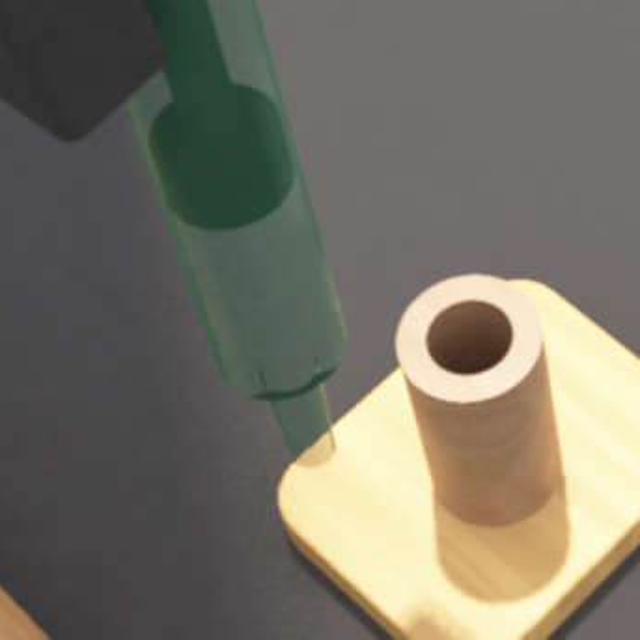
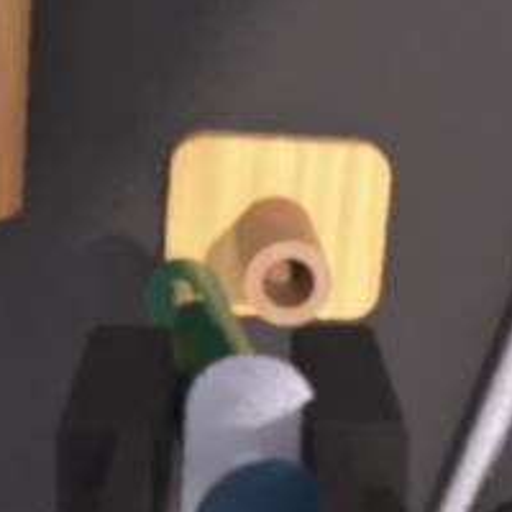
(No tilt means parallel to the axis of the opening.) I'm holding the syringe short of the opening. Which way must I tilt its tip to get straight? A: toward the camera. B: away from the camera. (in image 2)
A
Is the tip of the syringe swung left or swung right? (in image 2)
It's swung left.
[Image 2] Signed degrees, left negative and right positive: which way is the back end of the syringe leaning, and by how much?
+5°
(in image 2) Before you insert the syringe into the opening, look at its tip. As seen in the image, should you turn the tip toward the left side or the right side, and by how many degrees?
The right side, 5 degrees
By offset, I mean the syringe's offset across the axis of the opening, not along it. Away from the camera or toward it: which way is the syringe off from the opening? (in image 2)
toward
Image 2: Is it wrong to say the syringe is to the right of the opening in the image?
Yes
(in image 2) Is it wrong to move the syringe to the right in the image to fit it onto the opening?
No
